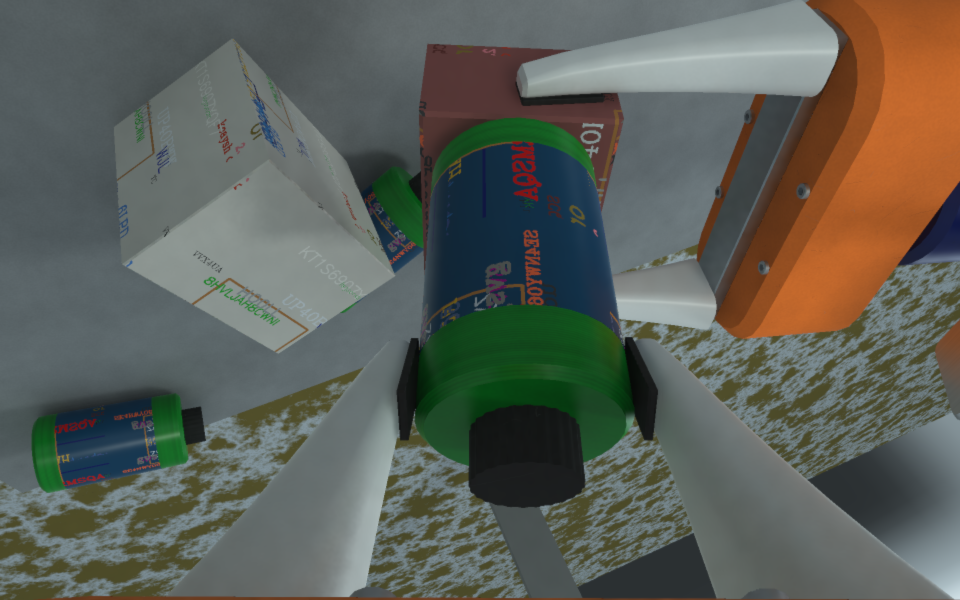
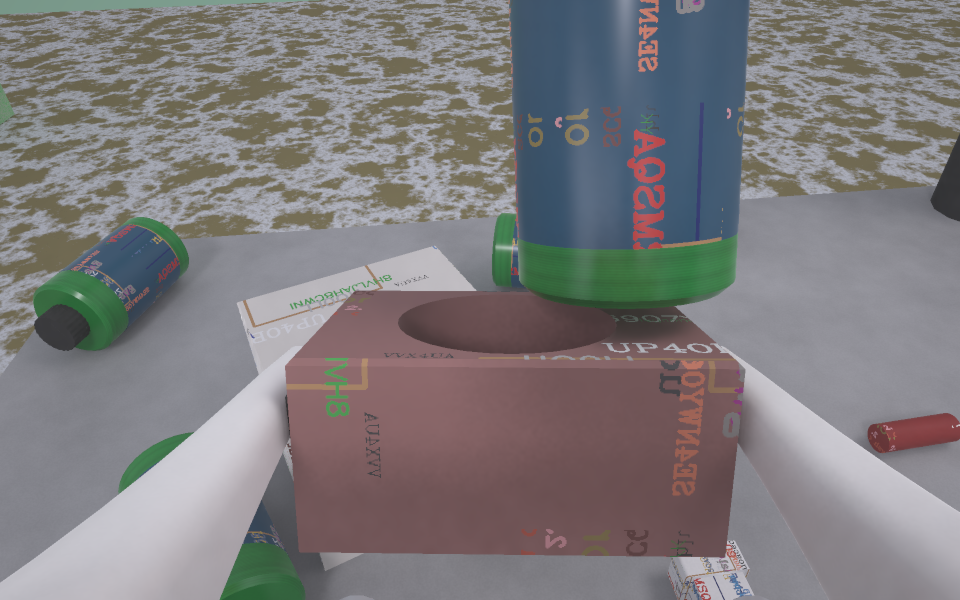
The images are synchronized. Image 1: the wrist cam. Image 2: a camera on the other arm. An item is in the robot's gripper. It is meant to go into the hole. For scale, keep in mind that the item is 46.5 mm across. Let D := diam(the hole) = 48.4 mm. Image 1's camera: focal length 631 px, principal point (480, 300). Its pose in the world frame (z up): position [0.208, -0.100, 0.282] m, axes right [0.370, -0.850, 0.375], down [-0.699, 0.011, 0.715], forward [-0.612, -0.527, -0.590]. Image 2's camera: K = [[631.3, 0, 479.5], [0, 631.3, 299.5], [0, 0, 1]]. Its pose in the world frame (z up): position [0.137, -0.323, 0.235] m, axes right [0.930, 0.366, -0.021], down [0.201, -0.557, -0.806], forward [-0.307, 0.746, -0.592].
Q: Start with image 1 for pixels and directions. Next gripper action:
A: Swing the item's back end 3 degrees nearer to the camera, pivoting on its leading end. Shift the item 1 mm to the left and 26 mm further from the camera. Then push it straight in.
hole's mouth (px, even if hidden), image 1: (511, 230)
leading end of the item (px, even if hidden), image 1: (512, 181)
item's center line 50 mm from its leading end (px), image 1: (519, 320)
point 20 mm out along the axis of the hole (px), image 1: (512, 274)
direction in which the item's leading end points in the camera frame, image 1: [0.00, -0.78, 0.62]
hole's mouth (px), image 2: (506, 319)
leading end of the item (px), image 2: (623, 283)
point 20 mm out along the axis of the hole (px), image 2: (507, 230)
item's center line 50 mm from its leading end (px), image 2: (624, 45)
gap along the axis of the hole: 8 mm
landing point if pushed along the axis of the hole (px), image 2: (621, 317)
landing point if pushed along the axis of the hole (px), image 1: (511, 165)
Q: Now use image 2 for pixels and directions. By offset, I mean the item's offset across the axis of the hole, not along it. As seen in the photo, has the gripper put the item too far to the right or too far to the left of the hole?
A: It has put it too far to the right.
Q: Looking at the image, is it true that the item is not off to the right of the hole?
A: No
